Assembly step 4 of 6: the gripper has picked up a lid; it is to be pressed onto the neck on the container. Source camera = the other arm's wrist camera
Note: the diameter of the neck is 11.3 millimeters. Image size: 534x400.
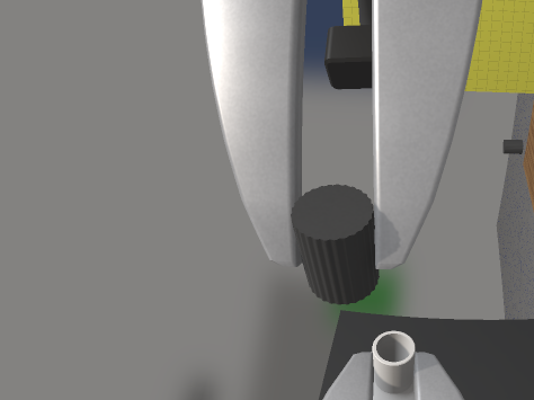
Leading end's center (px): (343, 276)
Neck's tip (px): (393, 347)
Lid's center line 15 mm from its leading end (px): (335, 230)
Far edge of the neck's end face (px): (392, 330)
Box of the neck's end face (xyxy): [372, 330, 415, 365]
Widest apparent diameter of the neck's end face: 43 px
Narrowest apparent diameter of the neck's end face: 35 px
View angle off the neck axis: 30.1°
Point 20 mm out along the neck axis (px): (394, 305)
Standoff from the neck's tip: 26.5 mm
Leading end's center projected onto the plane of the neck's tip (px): (351, 336)

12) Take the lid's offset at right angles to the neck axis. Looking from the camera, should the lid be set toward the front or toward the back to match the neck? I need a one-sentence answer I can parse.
It should be set toward the front.

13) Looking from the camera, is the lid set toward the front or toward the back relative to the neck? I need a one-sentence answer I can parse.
It is set toward the back.

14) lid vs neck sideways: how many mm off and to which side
11.0 mm, left

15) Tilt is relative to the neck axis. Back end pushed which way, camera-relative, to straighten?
Away from the camera.

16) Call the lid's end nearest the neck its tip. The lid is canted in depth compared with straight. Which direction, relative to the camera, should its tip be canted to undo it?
Toward the camera

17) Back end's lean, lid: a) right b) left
b

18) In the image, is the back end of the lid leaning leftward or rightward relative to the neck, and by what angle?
Leftward, 2.1°
